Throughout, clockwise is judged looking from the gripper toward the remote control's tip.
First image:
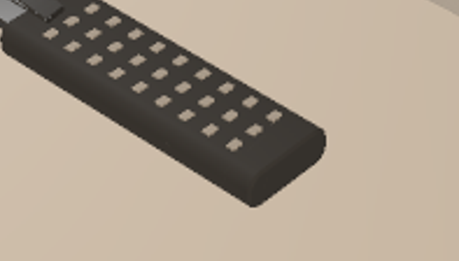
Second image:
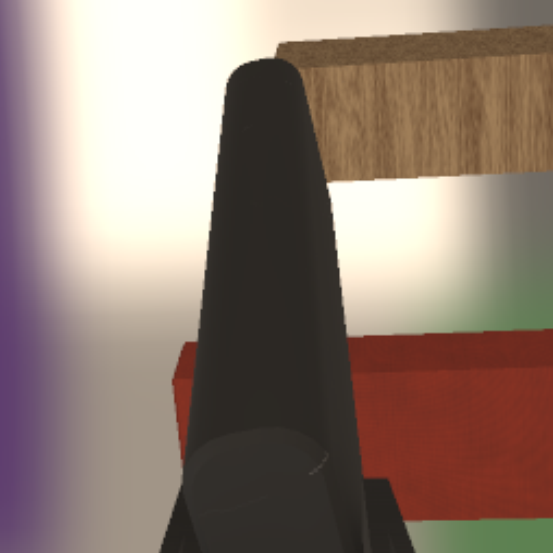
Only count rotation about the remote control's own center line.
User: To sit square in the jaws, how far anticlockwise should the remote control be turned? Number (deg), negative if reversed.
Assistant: -12
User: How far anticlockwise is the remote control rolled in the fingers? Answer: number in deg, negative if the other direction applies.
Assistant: 12
